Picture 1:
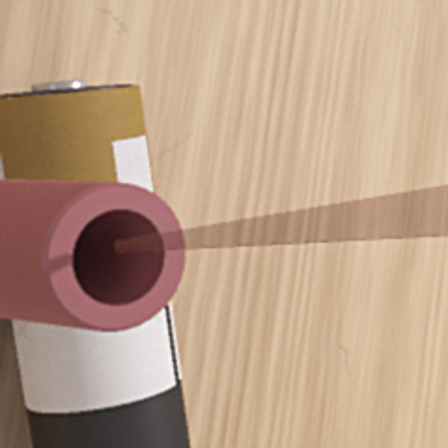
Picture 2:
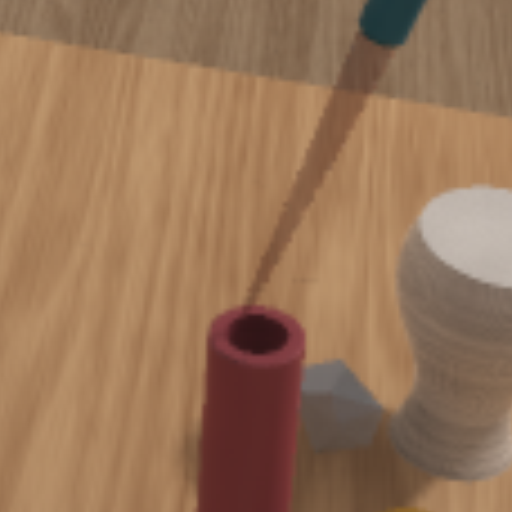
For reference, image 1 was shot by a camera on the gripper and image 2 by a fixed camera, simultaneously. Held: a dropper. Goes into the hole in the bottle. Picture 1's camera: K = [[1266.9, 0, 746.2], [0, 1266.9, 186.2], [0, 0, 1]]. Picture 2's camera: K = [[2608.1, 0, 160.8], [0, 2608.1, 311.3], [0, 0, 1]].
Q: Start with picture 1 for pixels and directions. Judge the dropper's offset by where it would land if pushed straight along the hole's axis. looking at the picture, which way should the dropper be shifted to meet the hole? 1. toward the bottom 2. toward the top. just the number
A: 1
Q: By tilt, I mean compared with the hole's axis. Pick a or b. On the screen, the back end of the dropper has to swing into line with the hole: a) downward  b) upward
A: a
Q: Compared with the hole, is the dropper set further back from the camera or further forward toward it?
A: Further forward
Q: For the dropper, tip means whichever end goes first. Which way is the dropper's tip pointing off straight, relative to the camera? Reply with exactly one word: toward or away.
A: toward
